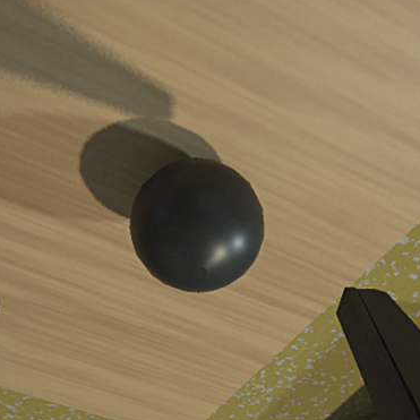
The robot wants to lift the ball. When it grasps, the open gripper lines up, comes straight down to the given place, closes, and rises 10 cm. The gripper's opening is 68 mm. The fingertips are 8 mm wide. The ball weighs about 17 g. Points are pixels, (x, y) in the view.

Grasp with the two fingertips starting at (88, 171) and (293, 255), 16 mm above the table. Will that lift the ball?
Yes.
